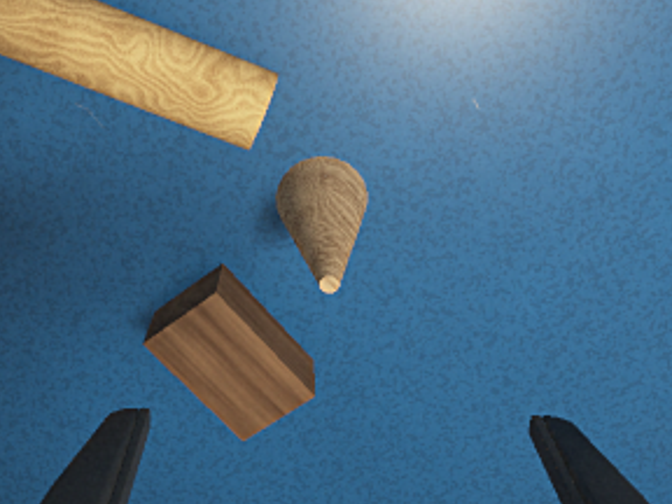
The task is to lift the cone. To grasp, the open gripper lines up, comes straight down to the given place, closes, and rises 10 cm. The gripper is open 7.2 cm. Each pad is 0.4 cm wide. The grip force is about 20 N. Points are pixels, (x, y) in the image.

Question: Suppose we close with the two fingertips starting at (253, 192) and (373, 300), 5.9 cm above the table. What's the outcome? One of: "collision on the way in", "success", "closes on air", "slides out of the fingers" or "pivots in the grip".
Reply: success
